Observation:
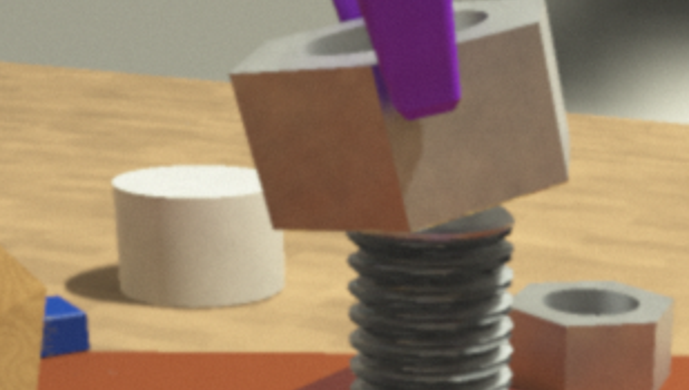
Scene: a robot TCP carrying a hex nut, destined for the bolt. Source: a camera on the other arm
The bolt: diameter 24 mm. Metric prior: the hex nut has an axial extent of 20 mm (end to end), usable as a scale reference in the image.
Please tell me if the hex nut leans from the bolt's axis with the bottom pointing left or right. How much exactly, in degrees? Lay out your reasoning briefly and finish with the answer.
Bottom at (429, 183)
10 mm back along its center line: (412, 111)
If it were straight, that would be at (429, 109)
The difference has a component of 16.6 px left
At about 7.66 px/mm, that's 16.6 / 7.66 = 2.2 mm
Its tail end leans asin(2.2 / 10) = 13° that way, so its bottom points right
Final answer: Right, 13 degrees
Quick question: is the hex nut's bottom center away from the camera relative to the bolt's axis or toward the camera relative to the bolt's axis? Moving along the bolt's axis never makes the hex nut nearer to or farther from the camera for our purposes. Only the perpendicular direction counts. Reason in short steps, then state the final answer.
Bottom at (429, 183), bolt at (431, 210)
Gap along the axis ≈ 5.0 mm
Pushed straight on, it lands at (429, 219)
Its miss has a component of 9.0 px toward the camera
Scale that way ≈ 1.59 px/mm
Offset = 9.0 / 1.59 = 5.7 mm
Final answer: Toward
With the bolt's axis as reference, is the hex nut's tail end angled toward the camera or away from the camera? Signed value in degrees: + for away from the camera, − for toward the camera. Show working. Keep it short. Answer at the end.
Bottom at (429, 183)
10 mm back along its center line: (412, 111)
If it were straight, that would be at (429, 109)
The difference has a component of 0.6 px toward the camera
At about 1.12 px/mm, that's 0.6 / 1.12 = 0.5 mm
Its tail end leans asin(0.5 / 10) = 3° that way, so its bottom points away from the camera
Final answer: -3
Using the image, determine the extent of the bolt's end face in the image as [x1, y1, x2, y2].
[352, 194, 508, 228]
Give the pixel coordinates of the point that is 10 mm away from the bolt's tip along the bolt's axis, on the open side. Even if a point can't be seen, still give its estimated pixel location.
(431, 139)
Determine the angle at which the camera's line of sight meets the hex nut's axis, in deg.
76 degrees
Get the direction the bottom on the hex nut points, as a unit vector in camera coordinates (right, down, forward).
[0.15, 0.90, 0.41]
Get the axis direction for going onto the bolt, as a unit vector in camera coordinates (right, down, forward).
[-0.05, 0.94, 0.34]
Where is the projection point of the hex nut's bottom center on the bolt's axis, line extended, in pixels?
(431, 175)
